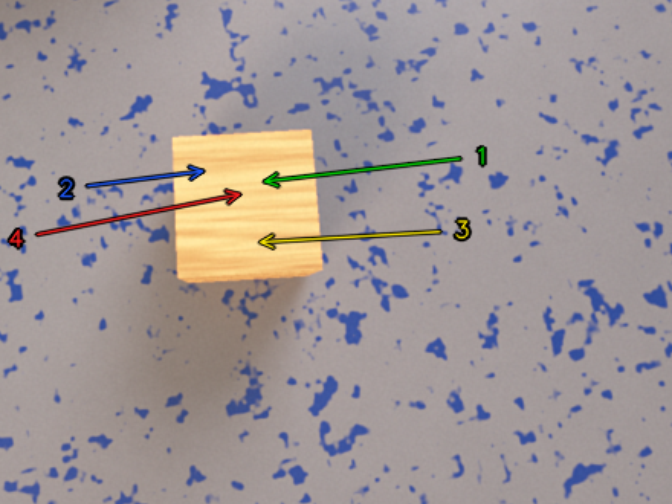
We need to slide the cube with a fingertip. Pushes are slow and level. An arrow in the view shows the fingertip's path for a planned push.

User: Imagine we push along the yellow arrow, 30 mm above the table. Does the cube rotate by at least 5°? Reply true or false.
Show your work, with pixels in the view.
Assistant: The push goes from (439, 231) to (260, 242).
In the view, it goes mostly left.
The center of mass is at (245, 212). Projected to the push's height, it's at (245, 205).
The push's line passes below the center of mass.
Pushing left, below the center of mass, turns it clockwise.
Answer: true
